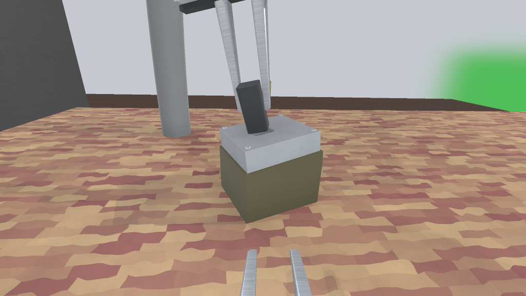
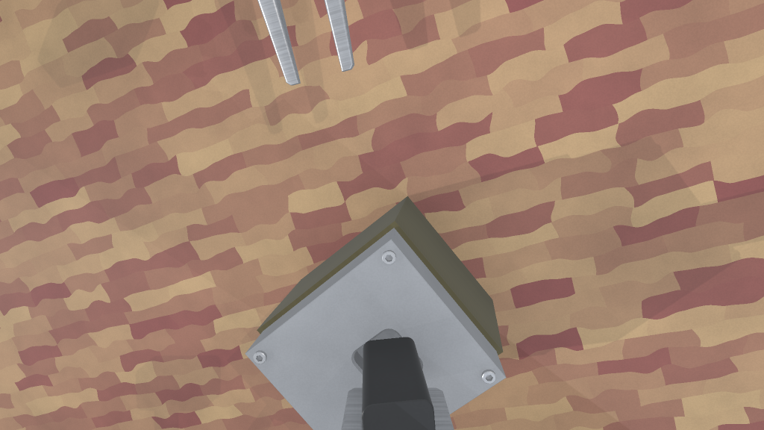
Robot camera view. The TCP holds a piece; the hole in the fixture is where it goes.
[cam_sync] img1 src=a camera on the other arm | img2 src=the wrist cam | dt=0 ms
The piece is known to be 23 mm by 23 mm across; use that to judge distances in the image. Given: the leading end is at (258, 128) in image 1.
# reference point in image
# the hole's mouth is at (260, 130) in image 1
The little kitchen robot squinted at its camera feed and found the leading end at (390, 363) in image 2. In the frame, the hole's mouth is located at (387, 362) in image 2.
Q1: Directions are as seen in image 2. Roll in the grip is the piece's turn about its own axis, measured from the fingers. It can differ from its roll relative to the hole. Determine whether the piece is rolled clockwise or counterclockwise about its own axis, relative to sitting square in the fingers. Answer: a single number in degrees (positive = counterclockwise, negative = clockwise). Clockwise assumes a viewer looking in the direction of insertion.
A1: 5
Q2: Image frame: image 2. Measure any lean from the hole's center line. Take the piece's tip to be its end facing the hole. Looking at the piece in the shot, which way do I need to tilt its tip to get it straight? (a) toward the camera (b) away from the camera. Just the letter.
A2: a
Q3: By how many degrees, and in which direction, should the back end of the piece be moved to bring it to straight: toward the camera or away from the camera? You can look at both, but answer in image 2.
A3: 6°, away from the camera
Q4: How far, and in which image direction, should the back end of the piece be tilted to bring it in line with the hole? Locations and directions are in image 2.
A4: 6° to the left
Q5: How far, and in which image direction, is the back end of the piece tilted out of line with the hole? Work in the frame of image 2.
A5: 6° to the right
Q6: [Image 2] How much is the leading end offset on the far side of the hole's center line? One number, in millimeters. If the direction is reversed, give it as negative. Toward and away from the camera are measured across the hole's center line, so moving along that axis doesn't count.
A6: -1.0
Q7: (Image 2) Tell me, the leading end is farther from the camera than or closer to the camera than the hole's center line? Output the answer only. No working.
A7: Closer
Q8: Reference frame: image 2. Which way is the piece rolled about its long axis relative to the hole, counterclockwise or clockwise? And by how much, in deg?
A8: Clockwise, 34°
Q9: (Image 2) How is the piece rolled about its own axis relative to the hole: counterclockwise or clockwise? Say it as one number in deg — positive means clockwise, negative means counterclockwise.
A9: 34
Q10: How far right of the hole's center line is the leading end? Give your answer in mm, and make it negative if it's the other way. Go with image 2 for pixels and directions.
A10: 1.6
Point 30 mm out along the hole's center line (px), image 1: (258, 104)
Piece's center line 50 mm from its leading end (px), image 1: (248, 84)
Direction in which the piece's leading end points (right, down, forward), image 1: [0.21, 0.86, 0.47]
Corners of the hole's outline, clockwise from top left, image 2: (349, 357), (390, 327), (424, 367), (383, 395)
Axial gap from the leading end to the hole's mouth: 2.3 mm
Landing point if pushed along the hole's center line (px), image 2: (390, 360)
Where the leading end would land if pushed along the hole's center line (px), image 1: (258, 130)
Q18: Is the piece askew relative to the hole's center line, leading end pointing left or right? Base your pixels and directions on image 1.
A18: Right
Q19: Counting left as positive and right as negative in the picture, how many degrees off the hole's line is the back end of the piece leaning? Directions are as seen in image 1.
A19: 8°
